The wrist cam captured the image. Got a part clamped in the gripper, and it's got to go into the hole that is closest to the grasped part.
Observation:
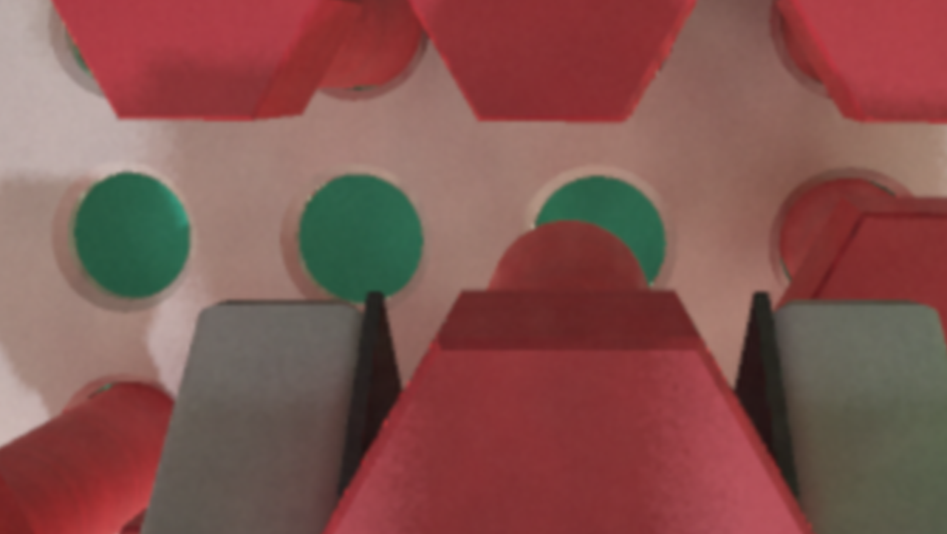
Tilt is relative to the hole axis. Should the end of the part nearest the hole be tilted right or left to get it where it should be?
right

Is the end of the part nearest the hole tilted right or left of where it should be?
left

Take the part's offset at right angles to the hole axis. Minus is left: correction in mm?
1.0 mm

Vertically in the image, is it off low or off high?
Low

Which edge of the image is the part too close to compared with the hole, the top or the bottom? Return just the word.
bottom

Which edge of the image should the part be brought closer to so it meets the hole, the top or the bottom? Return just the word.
top
